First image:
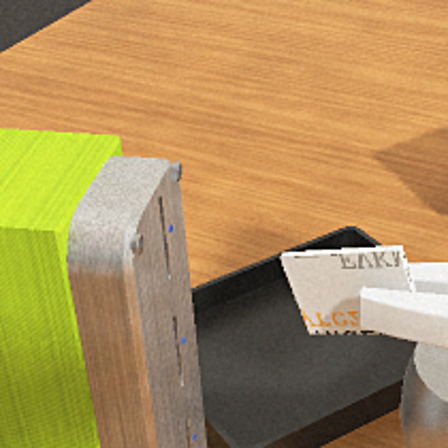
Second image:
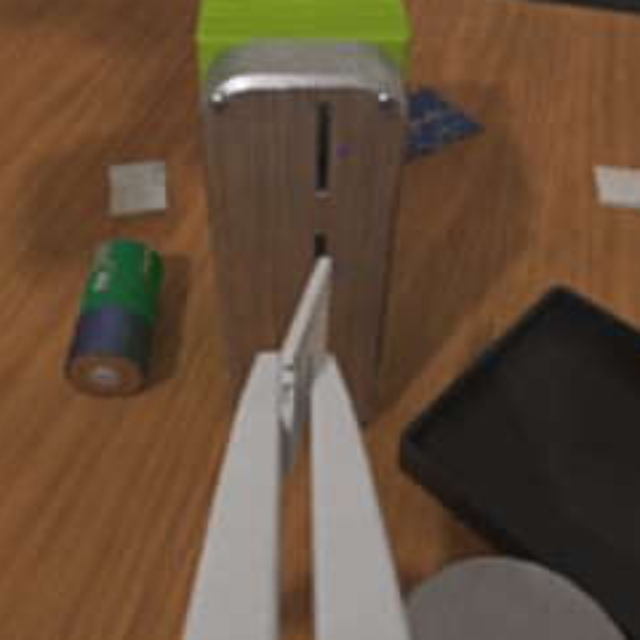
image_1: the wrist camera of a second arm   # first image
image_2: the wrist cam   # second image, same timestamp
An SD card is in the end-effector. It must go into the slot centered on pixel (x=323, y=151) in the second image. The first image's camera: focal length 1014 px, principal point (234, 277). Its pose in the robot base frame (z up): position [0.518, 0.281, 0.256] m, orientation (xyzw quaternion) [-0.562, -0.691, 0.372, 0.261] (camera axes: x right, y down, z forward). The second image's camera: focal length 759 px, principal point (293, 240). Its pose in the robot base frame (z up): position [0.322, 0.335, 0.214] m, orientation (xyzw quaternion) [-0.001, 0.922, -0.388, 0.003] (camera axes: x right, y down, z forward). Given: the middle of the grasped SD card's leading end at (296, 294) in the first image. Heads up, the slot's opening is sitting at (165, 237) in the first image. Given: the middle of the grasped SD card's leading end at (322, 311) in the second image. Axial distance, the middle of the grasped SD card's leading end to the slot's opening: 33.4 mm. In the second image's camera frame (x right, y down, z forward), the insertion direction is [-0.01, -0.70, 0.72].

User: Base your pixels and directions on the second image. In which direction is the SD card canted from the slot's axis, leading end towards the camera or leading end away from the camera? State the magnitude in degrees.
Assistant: 19° away
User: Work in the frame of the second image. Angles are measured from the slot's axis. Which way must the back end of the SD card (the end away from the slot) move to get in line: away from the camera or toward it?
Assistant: Away from the camera
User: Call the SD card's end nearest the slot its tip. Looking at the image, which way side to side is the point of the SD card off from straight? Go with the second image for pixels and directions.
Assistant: Right
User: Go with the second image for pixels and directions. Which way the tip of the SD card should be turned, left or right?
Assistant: It should be turned to the left.
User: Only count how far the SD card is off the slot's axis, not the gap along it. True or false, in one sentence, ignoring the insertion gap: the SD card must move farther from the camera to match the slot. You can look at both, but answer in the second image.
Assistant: False, it must not move farther from the camera.
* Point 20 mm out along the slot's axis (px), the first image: (242, 244)
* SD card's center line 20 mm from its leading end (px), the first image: (367, 291)
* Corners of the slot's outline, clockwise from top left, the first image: (161, 194), (171, 274), (168, 279), (159, 199)
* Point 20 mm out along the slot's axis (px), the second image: (326, 214)
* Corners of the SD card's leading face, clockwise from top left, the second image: (320, 256), (331, 257), (325, 363), (314, 361)
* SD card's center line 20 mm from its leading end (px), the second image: (301, 371)
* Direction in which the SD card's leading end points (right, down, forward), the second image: [0.21, -0.43, 0.88]
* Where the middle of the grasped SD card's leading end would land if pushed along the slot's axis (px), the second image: (317, 198)
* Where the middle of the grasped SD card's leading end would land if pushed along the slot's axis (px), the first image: (169, 282)
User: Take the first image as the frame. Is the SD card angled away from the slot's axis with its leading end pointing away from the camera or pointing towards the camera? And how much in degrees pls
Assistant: 21° away
